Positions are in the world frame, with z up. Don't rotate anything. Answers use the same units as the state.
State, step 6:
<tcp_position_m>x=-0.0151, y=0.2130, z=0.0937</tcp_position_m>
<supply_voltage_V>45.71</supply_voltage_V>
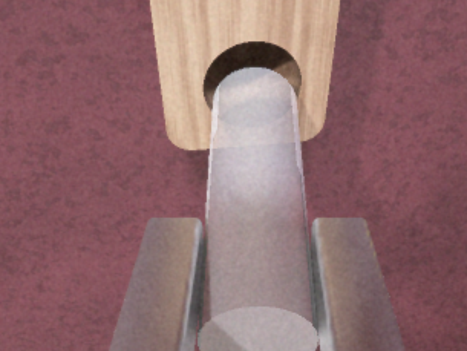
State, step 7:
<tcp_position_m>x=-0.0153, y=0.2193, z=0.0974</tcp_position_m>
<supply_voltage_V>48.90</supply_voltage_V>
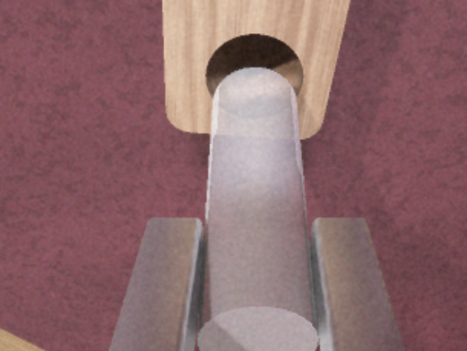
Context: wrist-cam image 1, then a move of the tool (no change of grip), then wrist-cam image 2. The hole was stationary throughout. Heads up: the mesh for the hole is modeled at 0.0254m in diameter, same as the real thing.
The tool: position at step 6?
x=-0.0151, y=0.2130, z=0.0937
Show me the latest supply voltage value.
48.90 V
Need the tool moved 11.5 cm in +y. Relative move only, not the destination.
x=0.0000, y=0.1150, z=0.0000
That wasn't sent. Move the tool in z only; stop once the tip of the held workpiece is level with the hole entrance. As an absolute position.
x=-0.0153, y=0.2193, z=0.0926
